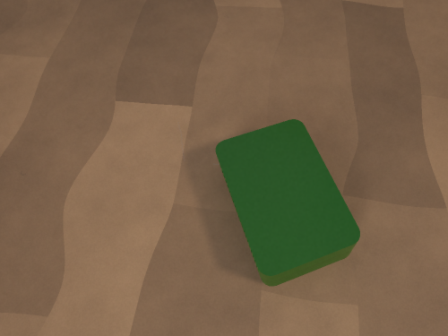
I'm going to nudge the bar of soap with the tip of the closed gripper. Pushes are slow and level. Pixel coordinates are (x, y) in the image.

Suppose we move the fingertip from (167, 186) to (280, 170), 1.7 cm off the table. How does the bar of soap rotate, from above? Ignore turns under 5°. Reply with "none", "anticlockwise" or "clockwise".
clockwise
